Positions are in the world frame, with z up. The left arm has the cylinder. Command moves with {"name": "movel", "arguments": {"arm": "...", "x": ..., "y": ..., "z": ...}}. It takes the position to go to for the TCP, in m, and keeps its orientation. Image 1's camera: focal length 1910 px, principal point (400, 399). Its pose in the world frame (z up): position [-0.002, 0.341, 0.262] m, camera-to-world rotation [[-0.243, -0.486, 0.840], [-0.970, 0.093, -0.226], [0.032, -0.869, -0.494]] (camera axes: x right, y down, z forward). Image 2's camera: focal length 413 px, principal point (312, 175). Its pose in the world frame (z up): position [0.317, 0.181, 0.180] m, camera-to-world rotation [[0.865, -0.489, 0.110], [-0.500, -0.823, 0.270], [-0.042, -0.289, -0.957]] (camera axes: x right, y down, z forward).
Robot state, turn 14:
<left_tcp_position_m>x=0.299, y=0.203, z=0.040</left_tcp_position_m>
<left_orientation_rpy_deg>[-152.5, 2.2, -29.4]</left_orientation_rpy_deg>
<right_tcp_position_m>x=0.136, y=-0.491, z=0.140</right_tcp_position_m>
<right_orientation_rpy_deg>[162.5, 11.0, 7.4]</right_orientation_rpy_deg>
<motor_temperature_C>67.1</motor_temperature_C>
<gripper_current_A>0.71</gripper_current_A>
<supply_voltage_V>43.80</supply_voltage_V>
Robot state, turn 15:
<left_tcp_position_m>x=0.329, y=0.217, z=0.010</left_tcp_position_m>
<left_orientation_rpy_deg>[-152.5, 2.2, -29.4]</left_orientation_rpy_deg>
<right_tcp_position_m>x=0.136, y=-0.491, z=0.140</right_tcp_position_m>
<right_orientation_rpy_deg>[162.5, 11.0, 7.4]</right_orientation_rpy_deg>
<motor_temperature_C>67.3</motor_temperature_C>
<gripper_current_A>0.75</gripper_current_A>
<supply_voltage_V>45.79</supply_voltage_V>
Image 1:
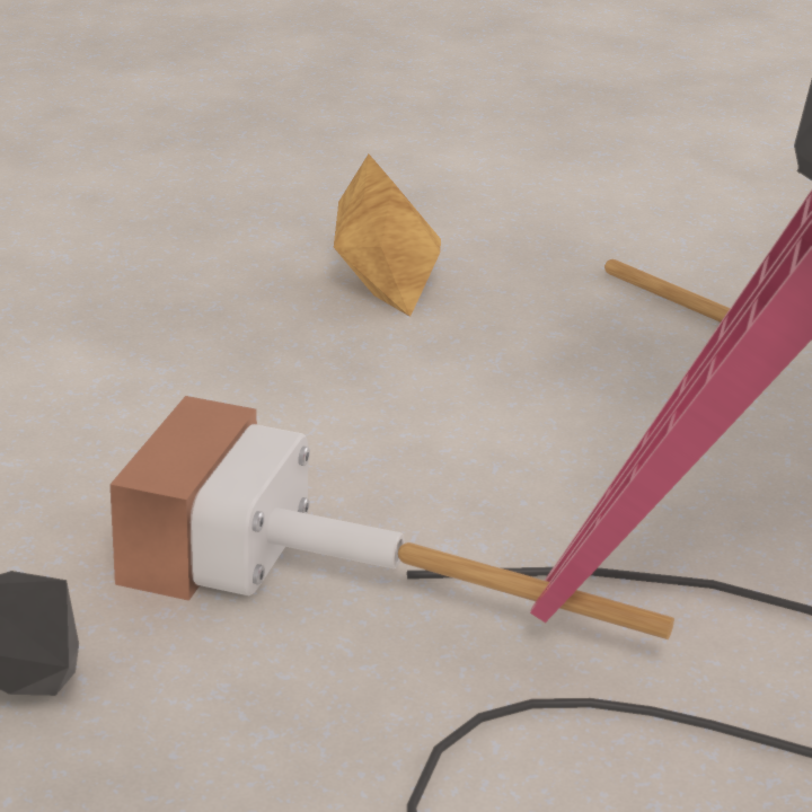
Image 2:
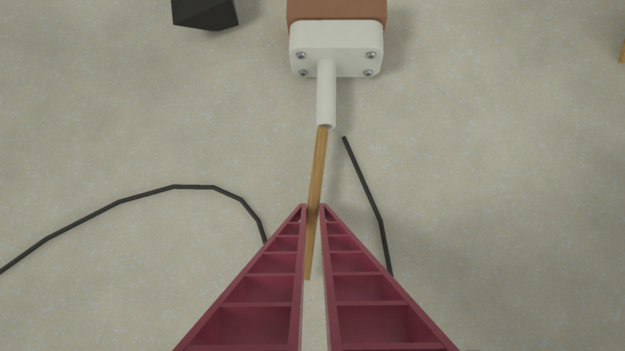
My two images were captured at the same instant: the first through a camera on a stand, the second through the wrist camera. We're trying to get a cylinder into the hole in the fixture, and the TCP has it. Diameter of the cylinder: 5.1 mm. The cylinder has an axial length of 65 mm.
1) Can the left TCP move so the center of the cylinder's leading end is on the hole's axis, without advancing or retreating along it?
{"name": "movel", "arguments": {"arm": "left", "x": 0.330, "y": 0.216, "z": 0.009}}
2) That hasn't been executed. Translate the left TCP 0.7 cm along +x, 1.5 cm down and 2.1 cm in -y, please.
{"name": "movel", "arguments": {"arm": "left", "x": 0.336, "y": 0.196, "z": -0.005}}
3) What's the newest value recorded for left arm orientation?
[-152.5, 2.2, -29.4]
